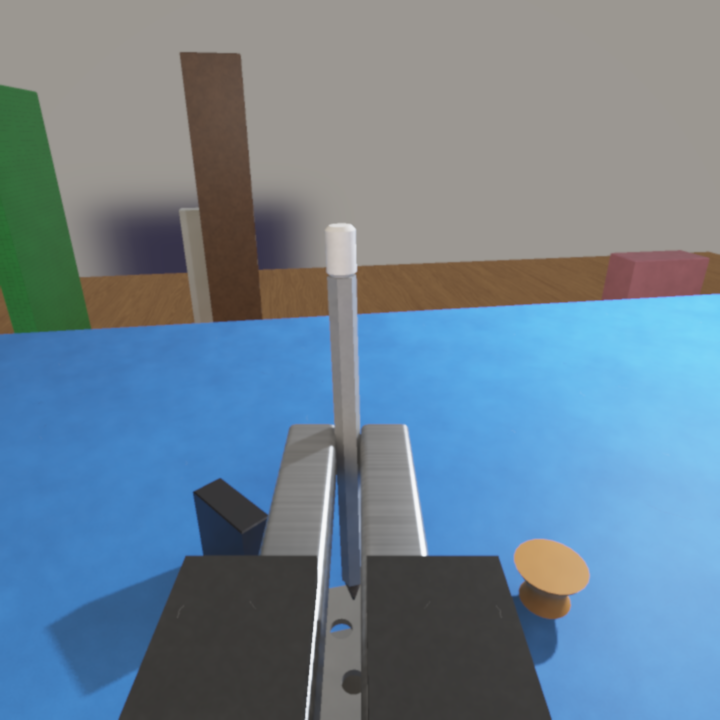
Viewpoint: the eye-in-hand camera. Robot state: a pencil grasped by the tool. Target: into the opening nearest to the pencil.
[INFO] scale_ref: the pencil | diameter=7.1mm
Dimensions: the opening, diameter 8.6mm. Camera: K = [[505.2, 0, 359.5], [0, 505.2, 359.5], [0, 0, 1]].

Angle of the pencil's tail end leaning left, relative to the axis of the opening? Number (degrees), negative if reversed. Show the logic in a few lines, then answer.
Lower end at (353, 599)
50 mm back along its center line: (348, 469)
If it were straight, that would be at (352, 470)
The difference has a component of 3.9 px left
At about 3.55 px/mm, that's 3.9 / 3.55 = 1.1 mm
Its tail end leans asin(1.1 / 50) = 1° that way, so its lower end points right
Answer: 1
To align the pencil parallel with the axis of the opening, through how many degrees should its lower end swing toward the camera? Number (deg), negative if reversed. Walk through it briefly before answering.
Lower end at (353, 599)
50 mm back along its center line: (348, 469)
If it were straight, that would be at (352, 470)
The difference has a component of 1.3 px away from the camera
At about 2.15 px/mm, that's 1.3 / 2.15 = 0.6 mm
Its tail end leans asin(0.6 / 50) = 1° that way, so its lower end points toward the camera
Answer: -1
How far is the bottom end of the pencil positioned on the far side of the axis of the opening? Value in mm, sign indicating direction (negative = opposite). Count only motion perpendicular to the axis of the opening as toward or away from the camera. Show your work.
Lower end at (353, 599), opening at (353, 681)
Gap along the axis ≈ 32.9 mm
Pushed straight in, it lands at (354, 667)
Its miss has a component of 14.2 px away from the camera
Scale that way ≈ 2.84 px/mm
Offset = 14.2 / 2.84 = 5.0 mm
Answer: 5.0
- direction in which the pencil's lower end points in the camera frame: [0.02, 0.92, 0.39]
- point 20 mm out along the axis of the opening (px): (353, 641)
